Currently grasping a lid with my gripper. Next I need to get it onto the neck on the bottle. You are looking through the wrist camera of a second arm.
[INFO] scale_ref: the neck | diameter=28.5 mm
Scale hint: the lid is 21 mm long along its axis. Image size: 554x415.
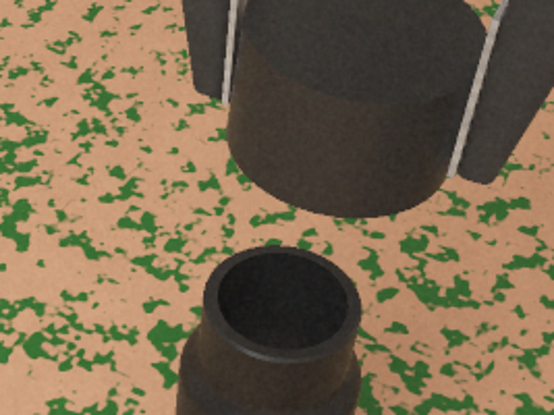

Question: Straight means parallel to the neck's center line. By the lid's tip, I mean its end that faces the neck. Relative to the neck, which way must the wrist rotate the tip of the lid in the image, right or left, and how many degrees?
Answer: Right, 2 degrees
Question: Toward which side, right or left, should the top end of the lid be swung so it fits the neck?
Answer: left
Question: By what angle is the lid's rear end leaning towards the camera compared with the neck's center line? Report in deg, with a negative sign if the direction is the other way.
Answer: -1
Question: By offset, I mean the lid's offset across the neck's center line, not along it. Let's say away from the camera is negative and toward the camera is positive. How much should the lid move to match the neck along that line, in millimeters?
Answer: -1.1 mm
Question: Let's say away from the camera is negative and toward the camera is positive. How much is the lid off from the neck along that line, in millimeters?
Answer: +1.1 mm
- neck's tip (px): [282, 299]
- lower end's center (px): [337, 143]
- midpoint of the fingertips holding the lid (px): [344, 123]
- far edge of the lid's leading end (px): [348, 77]
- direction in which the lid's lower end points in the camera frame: [-0.03, 0.66, 0.75]
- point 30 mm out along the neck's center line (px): [304, 175]
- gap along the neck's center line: 38.4 mm
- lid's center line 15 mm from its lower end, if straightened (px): [353, 63]
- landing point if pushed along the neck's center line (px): [304, 308]
